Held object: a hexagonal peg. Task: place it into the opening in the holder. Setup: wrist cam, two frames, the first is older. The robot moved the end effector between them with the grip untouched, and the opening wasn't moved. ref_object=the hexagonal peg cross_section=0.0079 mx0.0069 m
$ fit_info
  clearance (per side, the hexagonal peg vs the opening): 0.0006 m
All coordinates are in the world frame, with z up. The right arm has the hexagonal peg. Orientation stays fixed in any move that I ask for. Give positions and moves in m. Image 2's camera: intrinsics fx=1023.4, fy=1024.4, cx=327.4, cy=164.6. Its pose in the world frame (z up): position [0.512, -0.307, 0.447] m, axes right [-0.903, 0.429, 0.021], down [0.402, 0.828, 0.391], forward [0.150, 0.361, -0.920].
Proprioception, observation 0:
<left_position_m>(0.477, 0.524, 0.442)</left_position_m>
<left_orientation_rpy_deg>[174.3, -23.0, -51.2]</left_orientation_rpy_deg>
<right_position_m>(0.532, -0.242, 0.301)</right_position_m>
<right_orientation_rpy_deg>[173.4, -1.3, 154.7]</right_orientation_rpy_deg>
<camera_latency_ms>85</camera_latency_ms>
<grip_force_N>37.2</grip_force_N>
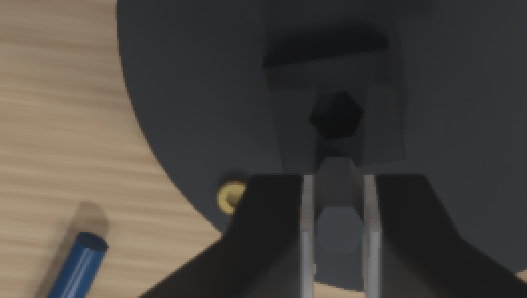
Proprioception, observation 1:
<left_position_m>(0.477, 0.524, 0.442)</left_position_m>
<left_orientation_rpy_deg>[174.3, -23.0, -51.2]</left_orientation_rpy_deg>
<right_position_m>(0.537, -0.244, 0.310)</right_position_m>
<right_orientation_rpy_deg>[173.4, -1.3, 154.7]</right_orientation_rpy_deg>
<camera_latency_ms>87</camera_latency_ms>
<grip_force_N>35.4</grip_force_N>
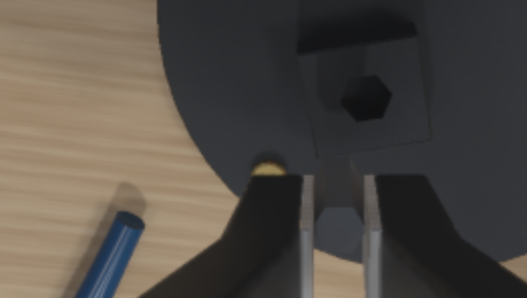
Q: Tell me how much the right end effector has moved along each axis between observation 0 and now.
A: (0.005, -0.002, 0.009)
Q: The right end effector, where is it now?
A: (0.537, -0.244, 0.310)
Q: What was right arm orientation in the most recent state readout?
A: [173.4, -1.3, 154.7]
